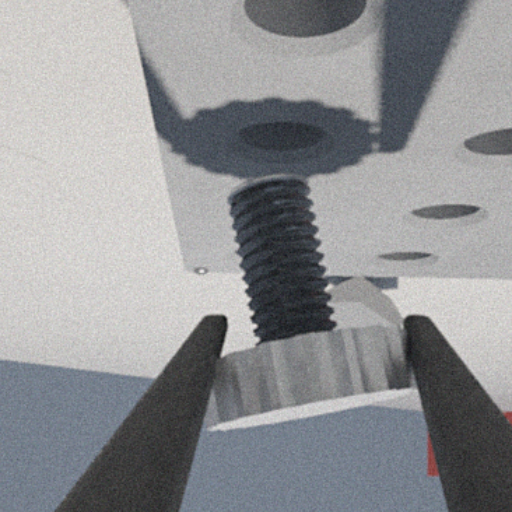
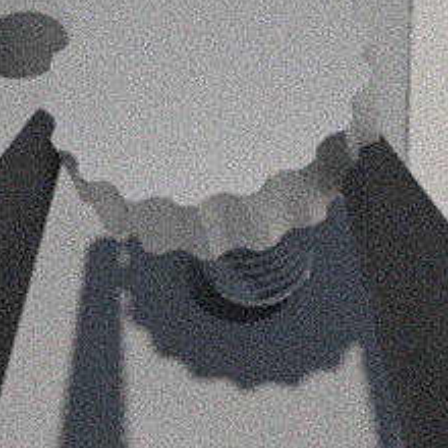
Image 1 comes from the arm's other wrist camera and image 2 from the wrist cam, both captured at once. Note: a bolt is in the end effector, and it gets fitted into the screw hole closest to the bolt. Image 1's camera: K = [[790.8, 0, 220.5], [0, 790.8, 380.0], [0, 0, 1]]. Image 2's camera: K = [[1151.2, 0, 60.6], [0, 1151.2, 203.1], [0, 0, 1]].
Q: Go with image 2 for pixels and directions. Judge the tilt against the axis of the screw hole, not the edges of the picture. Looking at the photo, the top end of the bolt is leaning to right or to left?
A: left
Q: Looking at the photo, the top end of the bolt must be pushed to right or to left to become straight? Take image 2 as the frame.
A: right
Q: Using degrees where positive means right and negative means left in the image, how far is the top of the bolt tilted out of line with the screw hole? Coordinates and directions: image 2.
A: -12°
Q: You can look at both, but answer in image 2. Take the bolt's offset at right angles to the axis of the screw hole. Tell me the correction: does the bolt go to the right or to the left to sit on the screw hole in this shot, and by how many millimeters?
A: To the left, 2.7 millimeters
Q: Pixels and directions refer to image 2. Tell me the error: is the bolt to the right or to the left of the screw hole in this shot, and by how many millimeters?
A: To the right, 2.7 millimeters
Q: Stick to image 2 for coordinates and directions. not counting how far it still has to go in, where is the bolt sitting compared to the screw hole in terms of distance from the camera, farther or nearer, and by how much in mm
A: nearer, 4.8 mm
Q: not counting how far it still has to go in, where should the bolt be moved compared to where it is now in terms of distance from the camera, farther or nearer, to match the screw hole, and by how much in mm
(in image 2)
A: farther, 4.8 mm
